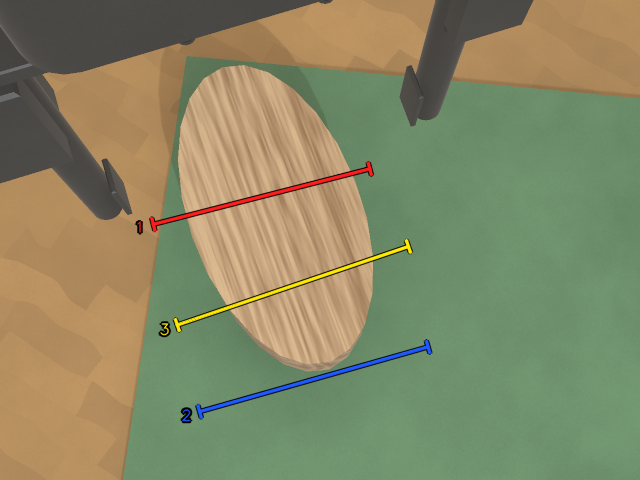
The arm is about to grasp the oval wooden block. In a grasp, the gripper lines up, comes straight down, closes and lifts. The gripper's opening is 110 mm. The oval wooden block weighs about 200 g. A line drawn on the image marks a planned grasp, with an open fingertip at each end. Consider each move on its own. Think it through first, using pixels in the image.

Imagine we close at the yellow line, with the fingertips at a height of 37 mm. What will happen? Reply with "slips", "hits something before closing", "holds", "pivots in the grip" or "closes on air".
Open fingertips: (177, 324) and (408, 246)
Way in: clear.
Between the pads: nothing. They close 3 mm short of it.
Answer: closes on air

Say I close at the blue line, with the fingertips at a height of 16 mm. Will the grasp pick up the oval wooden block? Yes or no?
Open fingertips: (199, 411) and (428, 346)
Way in: clear.
The fingers overlap it by 19 mm from their tips.
They only catch its edge, so the first finger pushes it aside.
Answer: No
